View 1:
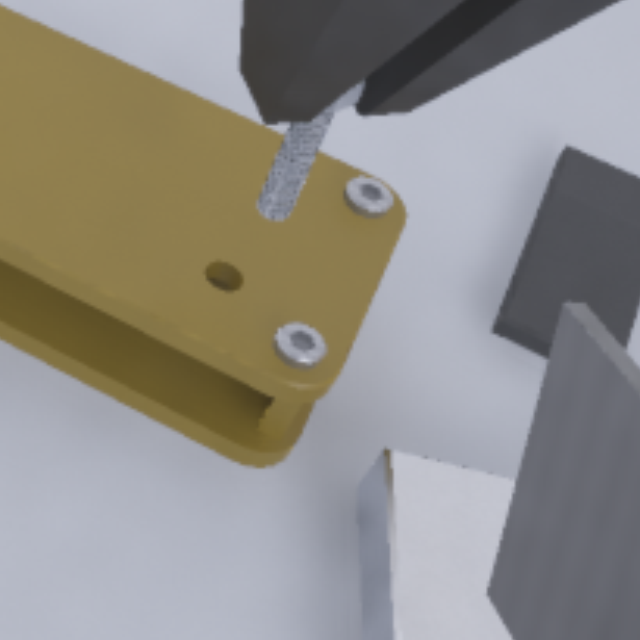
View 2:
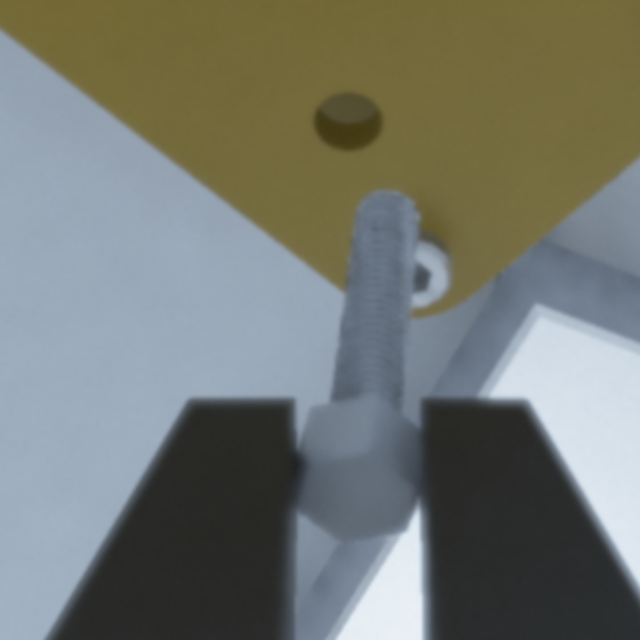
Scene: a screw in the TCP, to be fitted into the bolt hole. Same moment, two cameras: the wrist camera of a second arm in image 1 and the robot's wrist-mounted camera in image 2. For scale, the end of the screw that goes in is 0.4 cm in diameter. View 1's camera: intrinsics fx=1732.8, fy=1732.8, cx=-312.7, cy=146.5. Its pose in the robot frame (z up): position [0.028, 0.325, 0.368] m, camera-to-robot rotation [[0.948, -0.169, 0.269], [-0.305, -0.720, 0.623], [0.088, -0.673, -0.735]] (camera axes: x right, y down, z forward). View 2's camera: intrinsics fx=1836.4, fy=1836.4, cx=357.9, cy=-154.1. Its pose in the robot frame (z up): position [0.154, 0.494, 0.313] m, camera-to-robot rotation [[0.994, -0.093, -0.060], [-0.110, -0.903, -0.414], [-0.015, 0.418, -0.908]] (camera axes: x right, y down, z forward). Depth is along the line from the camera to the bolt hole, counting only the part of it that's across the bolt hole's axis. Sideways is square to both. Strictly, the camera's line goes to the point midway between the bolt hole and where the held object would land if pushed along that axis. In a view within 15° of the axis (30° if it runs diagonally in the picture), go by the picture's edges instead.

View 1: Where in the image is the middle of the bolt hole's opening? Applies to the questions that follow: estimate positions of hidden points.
(224, 276)

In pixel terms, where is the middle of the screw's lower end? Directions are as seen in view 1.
(273, 208)

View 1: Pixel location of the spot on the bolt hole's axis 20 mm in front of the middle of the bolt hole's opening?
(279, 167)

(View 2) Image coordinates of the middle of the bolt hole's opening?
(348, 121)

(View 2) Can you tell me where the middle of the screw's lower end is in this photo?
(387, 215)

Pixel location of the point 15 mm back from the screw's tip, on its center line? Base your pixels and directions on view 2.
(368, 379)

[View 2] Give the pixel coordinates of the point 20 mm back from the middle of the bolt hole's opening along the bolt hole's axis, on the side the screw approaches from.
(341, 312)

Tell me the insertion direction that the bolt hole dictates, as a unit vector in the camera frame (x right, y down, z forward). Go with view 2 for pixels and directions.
[0.02, -0.42, 0.91]

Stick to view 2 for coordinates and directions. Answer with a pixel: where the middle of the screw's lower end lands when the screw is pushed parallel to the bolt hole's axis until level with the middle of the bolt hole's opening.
(388, 112)

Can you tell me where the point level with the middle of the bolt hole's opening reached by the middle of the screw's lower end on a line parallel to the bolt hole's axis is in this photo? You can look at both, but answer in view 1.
(241, 269)

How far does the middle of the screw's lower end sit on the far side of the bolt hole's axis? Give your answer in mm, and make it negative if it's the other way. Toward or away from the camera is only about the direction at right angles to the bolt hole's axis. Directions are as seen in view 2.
-0.8

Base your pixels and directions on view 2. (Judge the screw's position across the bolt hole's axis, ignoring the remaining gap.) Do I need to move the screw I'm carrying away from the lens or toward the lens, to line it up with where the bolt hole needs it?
I need to move it away from the lens.

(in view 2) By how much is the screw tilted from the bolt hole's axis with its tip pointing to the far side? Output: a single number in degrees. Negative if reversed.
0

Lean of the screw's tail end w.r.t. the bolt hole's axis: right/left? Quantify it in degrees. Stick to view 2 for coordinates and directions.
4 degrees left

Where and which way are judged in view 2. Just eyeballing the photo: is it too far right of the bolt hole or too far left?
It's too far right.

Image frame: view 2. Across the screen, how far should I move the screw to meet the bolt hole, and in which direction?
2.7 mm to the left

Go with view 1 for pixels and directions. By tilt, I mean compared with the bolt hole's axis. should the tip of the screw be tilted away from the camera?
no

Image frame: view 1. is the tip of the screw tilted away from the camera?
yes
